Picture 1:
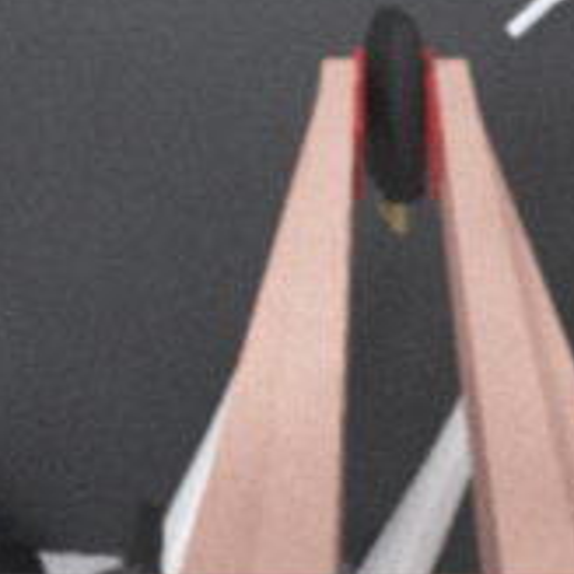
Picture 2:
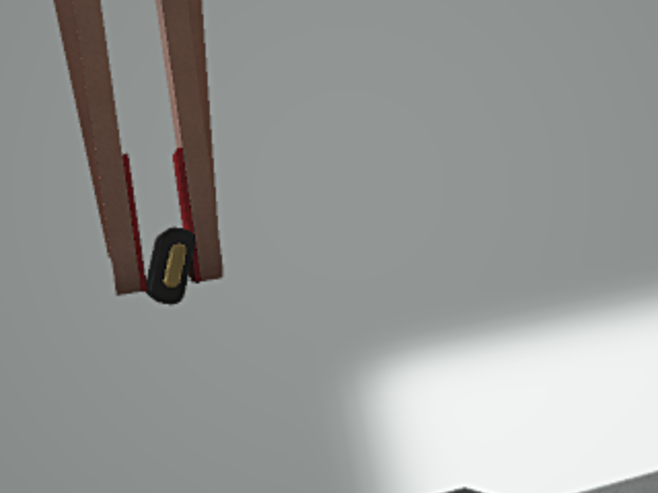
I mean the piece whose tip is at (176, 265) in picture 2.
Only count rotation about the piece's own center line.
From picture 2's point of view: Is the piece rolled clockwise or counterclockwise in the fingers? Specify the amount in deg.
20° clockwise

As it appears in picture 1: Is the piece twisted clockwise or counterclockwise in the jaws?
counterclockwise

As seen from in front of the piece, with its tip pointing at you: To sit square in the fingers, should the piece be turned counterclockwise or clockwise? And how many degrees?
20° counterclockwise
